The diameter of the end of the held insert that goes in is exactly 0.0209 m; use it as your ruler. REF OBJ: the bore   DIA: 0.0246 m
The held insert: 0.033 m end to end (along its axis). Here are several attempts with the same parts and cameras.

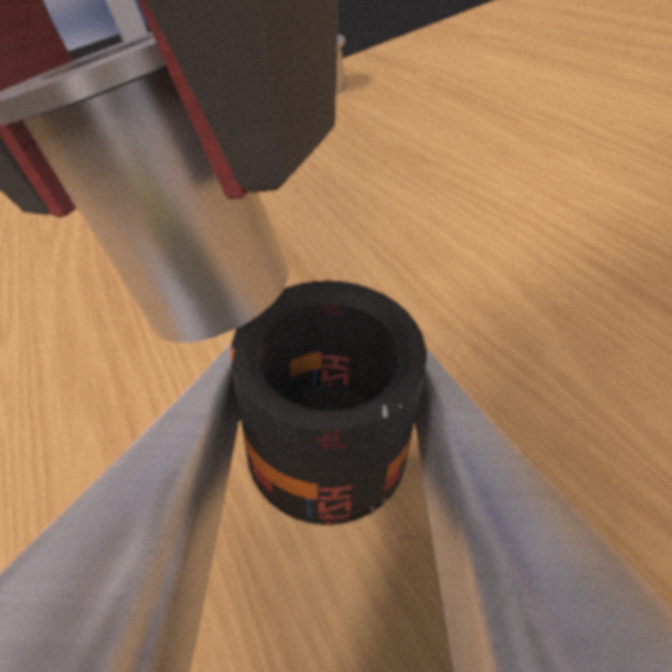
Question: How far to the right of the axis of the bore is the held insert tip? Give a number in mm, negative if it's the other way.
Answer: -16.3
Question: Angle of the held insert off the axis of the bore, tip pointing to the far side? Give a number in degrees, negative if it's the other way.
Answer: -9
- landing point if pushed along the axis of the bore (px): (233,373)
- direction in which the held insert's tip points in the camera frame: [0.30, 0.81, 0.50]

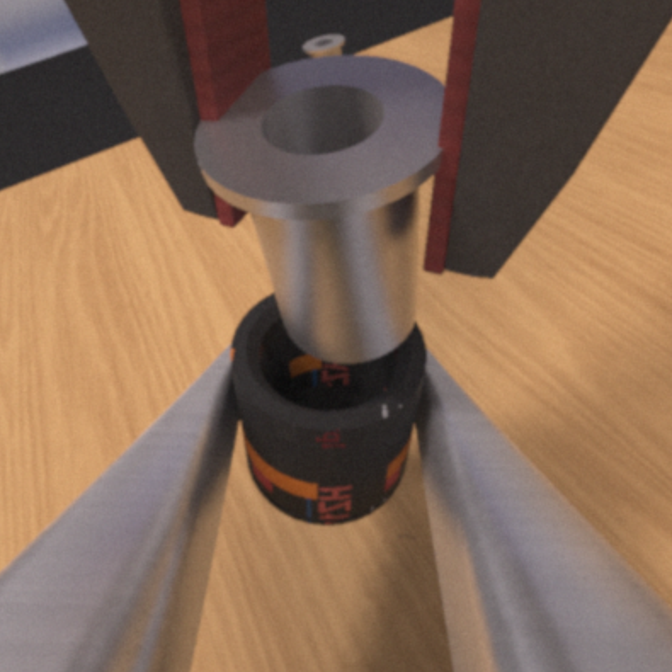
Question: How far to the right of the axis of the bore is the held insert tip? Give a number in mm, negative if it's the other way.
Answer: 3.2
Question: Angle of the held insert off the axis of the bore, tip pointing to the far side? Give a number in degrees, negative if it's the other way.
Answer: 9
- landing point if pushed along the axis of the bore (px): (346,356)
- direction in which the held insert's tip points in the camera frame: [0.13, 0.67, 0.73]

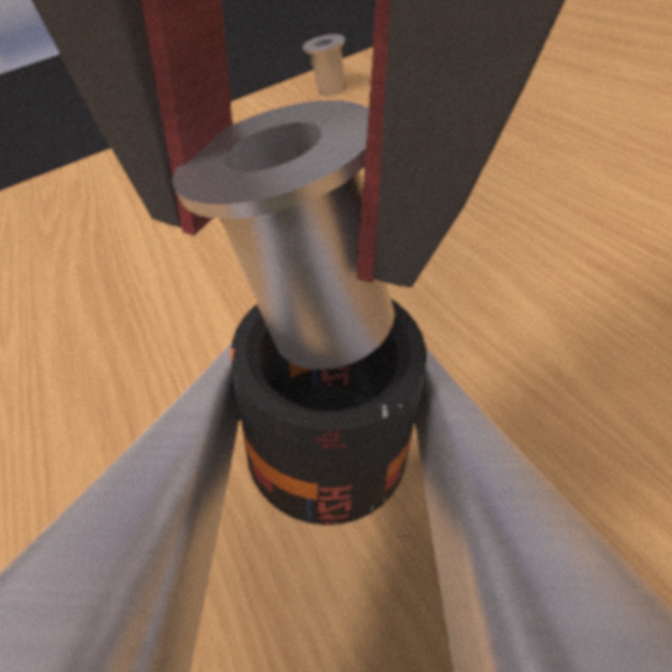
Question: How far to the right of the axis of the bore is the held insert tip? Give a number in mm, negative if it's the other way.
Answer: 0.6
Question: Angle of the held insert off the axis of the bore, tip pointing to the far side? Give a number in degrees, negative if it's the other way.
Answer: -2
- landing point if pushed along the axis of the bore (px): (332,338)
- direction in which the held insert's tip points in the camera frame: [0.26, 0.77, 0.58]

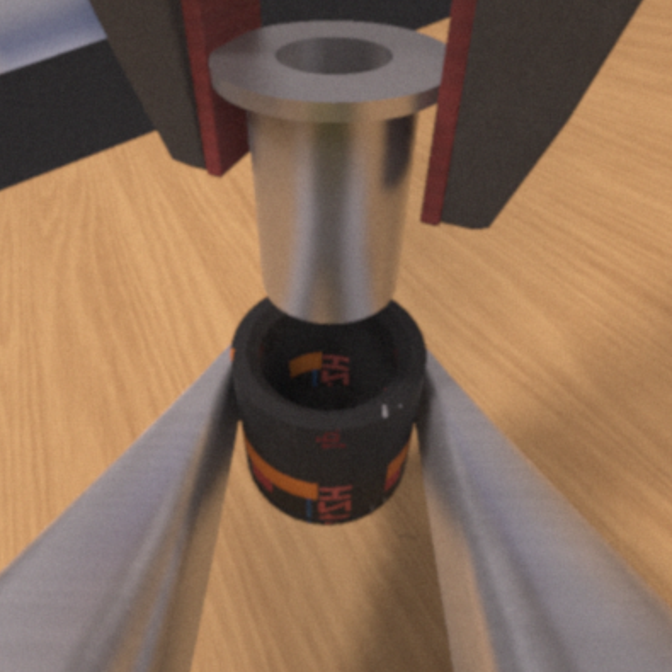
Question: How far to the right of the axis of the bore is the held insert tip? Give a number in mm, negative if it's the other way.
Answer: 0.0
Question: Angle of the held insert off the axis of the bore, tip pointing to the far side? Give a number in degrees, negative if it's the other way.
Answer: 0
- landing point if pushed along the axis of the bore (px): (328,344)
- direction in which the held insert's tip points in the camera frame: [0.00, 0.78, 0.63]

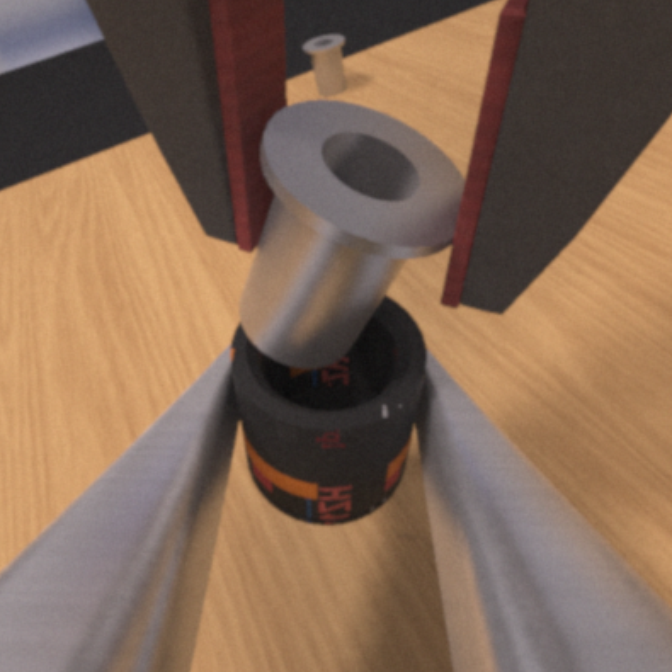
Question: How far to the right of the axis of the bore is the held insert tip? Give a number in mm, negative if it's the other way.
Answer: -5.1
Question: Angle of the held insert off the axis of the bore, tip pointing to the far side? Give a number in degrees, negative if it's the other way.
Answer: 8
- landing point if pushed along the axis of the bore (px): (299,333)
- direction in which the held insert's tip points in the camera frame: [-0.31, 0.65, 0.70]

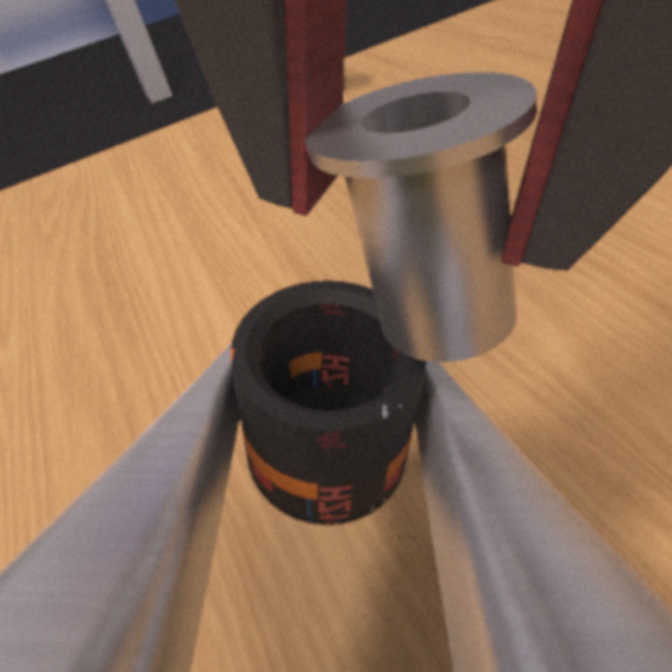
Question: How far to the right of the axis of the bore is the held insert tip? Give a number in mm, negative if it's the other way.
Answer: 18.7
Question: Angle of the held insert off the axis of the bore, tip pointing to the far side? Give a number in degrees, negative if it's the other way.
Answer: -4
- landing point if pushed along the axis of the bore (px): (437,355)
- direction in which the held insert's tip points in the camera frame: [0.25, 0.82, 0.52]

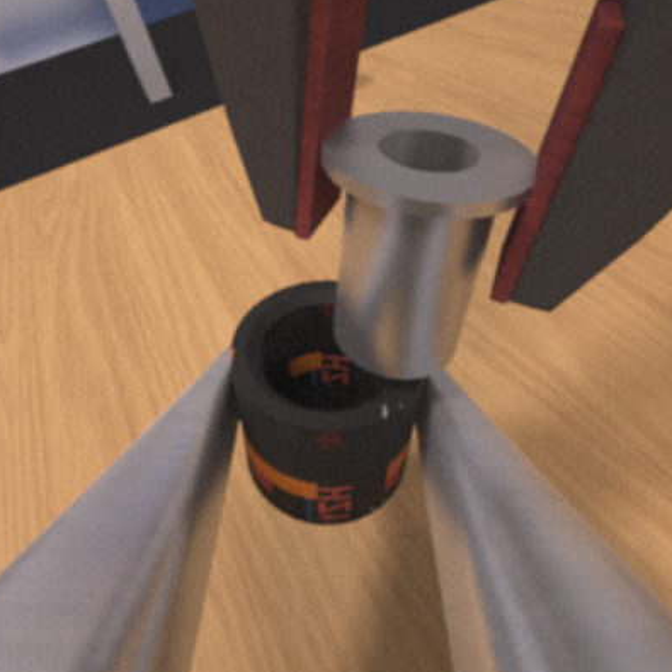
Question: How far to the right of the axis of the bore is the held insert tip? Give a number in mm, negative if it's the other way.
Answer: 11.2
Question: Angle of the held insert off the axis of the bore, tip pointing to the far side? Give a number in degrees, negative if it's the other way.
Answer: -3
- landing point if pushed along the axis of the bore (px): (393,344)
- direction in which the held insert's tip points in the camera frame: [-0.05, 0.80, 0.59]

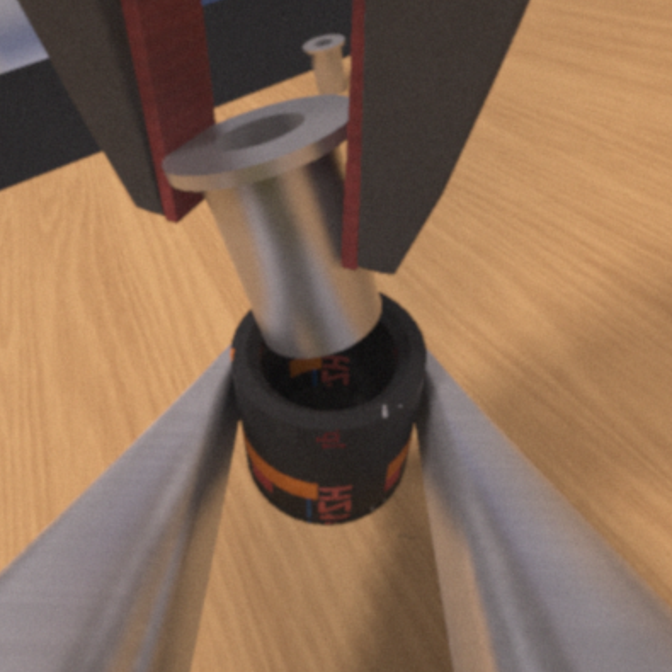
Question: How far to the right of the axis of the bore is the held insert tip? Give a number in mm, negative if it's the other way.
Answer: -1.3
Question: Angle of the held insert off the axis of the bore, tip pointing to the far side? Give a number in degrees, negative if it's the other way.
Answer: -8
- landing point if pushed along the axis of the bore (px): (321,335)
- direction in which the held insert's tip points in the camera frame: [0.27, 0.83, 0.50]
